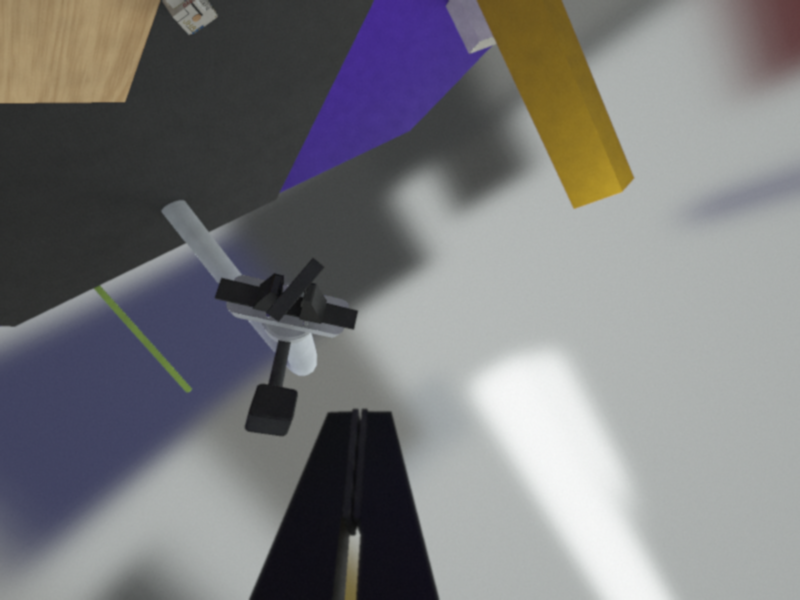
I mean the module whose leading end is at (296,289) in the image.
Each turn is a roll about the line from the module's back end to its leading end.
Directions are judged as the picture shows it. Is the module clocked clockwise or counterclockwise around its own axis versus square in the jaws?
Clockwise
